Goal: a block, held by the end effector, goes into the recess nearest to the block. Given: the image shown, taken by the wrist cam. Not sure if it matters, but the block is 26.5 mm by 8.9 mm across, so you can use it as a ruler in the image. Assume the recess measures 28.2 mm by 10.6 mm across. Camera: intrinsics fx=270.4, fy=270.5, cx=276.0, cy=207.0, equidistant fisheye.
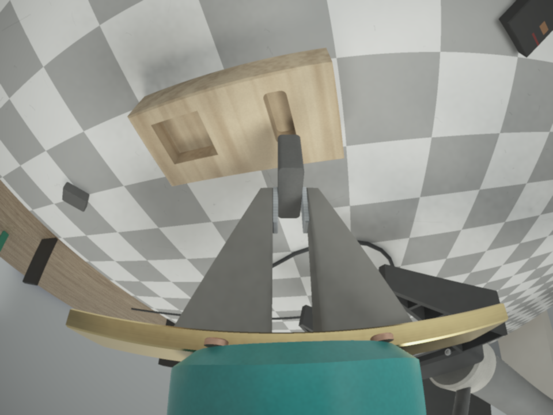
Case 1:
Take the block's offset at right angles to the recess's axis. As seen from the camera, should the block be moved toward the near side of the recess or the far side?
near
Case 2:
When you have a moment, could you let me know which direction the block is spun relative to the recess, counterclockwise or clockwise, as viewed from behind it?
Clockwise
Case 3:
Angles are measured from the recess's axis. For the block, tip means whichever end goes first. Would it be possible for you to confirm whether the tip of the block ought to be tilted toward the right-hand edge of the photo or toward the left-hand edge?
It ought to be tilted toward the right-hand edge.
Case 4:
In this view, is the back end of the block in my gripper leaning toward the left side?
No
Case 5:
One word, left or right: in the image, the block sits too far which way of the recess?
right
